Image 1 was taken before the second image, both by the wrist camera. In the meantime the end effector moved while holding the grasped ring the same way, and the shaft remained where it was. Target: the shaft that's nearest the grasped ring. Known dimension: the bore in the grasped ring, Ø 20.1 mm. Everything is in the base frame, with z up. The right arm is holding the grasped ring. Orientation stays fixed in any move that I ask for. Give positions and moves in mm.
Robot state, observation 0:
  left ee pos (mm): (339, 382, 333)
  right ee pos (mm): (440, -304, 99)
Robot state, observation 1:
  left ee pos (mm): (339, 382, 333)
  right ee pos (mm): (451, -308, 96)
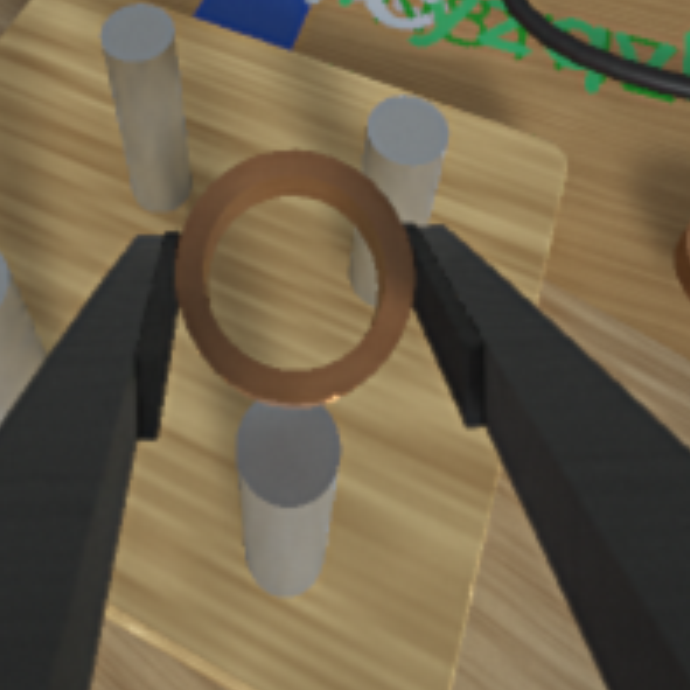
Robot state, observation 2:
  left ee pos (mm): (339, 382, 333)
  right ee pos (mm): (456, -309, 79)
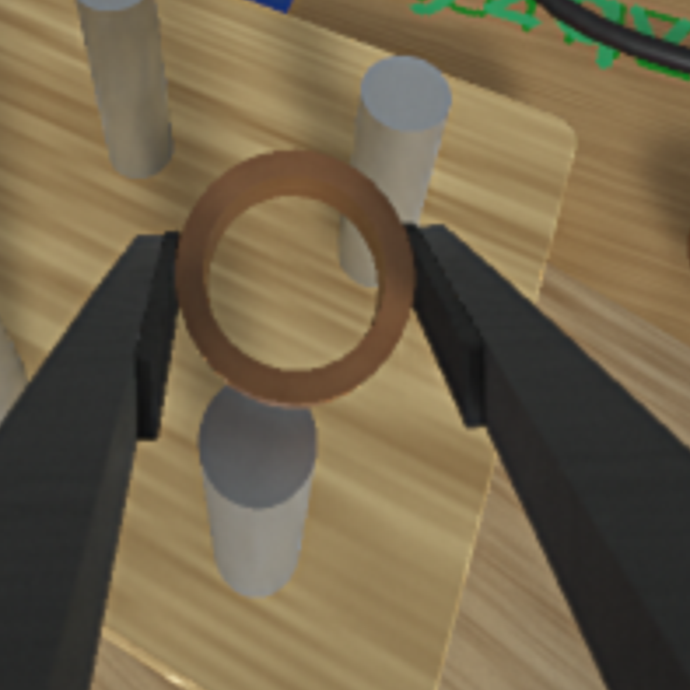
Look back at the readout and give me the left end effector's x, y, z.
(339, 382, 333)
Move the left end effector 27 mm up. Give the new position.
(339, 382, 360)
